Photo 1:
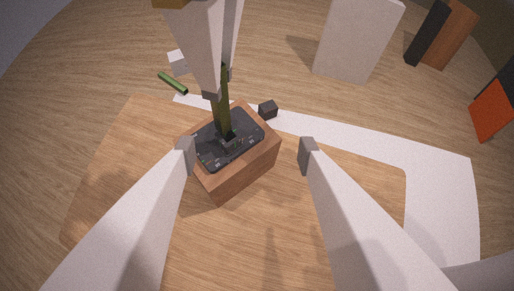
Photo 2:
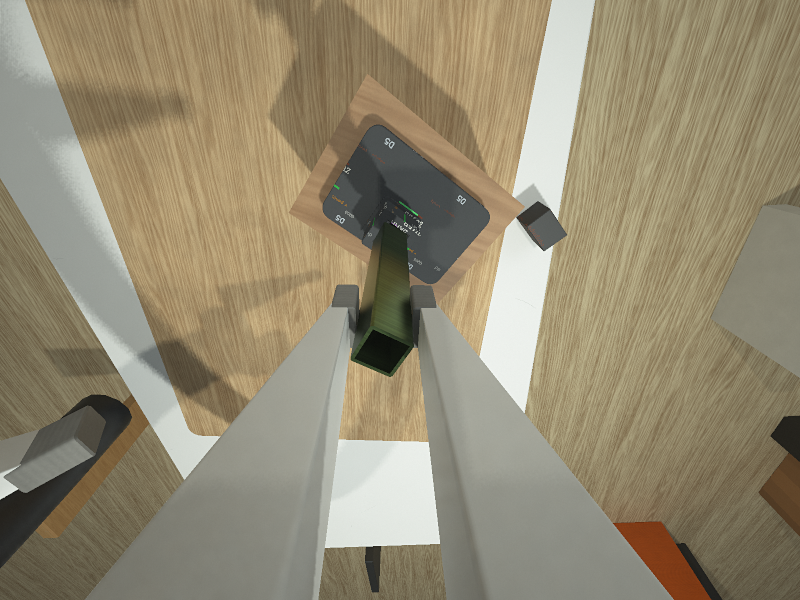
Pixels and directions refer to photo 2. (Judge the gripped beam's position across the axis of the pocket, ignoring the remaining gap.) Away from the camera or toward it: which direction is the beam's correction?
Away from the camera.

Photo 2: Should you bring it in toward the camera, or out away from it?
Out away from it

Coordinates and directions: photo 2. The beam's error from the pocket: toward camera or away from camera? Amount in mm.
Toward camera, 4.9 mm.

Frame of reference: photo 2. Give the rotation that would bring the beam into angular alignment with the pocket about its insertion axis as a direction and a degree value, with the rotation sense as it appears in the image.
clockwise 6 deg

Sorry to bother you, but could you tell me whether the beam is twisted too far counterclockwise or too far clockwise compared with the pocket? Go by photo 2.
Counterclockwise

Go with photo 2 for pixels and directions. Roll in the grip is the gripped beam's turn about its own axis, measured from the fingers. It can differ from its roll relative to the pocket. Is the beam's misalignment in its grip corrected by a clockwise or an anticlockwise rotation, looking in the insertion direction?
Anticlockwise
